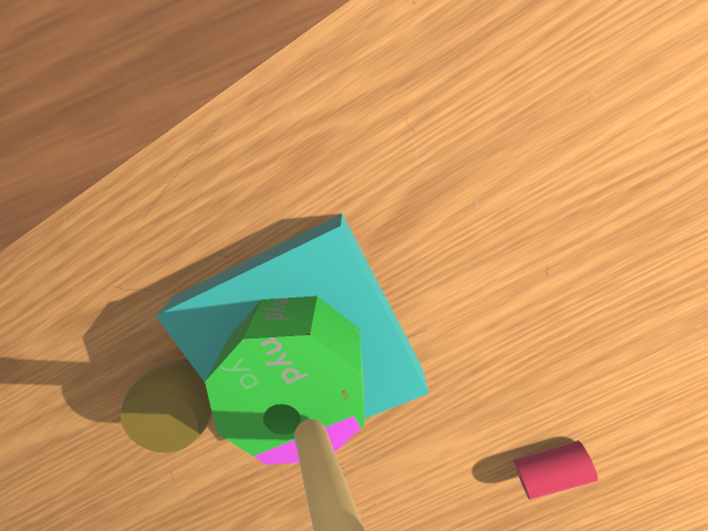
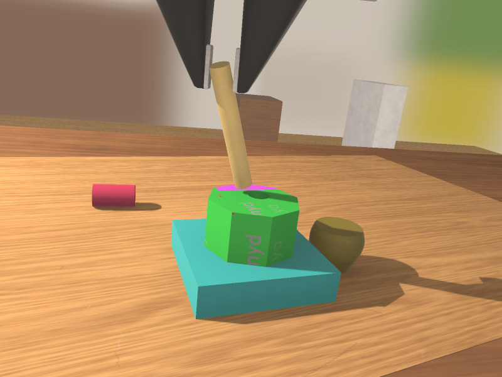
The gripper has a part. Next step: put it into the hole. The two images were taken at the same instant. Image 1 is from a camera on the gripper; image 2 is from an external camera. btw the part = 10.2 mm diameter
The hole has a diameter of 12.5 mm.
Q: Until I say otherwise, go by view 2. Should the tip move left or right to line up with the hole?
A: right
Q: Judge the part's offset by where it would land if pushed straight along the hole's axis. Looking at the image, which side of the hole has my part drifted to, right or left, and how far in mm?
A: Left, 9.5 mm
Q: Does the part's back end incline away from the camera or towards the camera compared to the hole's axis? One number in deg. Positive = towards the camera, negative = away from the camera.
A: +17
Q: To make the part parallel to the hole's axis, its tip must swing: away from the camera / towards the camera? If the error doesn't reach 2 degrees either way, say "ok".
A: towards
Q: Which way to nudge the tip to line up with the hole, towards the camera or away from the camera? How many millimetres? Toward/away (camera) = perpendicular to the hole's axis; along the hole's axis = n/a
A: 2.6 mm towards
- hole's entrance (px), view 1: x=282, y=419
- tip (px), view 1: x=310, y=434
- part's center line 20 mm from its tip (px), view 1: x=319, y=465
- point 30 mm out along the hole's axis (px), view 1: x=264, y=497
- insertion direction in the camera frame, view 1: [0.00, -0.35, 0.94]
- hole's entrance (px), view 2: x=258, y=195
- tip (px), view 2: x=243, y=183
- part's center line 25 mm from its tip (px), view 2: x=235, y=145
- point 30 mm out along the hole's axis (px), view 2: x=264, y=144
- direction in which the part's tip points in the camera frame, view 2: [0.16, 0.82, 0.55]
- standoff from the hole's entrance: 5.0 mm
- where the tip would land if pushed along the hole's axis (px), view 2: x=242, y=192
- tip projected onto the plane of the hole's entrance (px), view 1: x=311, y=424
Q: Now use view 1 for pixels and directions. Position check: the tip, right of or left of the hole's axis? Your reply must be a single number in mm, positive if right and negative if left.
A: +9.9
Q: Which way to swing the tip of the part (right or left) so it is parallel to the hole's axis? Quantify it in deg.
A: 9 degrees right
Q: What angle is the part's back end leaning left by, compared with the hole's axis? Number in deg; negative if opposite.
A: -9
